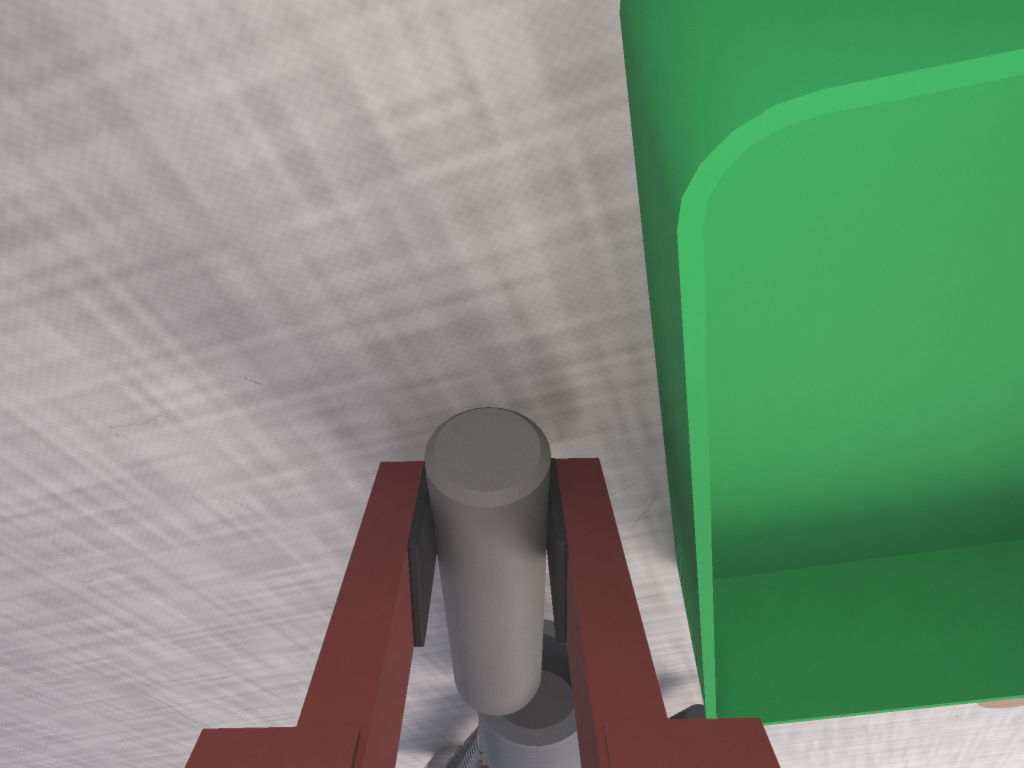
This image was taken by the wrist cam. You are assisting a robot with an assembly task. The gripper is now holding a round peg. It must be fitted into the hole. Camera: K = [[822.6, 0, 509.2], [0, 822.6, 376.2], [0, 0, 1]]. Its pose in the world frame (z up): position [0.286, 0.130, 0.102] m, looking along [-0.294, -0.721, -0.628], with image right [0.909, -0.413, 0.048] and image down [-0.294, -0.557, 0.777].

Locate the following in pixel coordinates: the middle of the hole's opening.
(535, 679)

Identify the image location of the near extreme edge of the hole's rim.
(540, 728)

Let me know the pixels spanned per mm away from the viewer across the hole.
3.6

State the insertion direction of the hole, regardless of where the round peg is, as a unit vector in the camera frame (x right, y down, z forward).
[0.04, 0.63, 0.78]

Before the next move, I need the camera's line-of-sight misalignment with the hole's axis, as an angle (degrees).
19

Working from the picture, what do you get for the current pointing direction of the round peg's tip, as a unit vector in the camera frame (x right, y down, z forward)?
[0.01, 0.69, 0.73]

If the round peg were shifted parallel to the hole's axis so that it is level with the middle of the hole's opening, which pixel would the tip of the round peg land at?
(498, 679)

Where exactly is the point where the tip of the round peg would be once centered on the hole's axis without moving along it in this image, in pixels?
(534, 674)

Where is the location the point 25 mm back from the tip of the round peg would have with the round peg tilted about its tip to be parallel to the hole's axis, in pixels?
(492, 641)

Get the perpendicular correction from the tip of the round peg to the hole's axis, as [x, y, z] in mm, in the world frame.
[9.5, -3.9, 0.7]

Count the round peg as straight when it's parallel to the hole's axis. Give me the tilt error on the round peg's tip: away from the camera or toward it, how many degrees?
Toward the camera, 4°

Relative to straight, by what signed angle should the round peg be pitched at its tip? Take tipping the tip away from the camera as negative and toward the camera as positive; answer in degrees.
-4°

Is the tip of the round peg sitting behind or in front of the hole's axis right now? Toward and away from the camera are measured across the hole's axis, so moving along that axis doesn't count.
Behind

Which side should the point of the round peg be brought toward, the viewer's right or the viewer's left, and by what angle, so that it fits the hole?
The viewer's right, 2°

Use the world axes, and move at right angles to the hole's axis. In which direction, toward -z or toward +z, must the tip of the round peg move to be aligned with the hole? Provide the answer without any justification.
+z
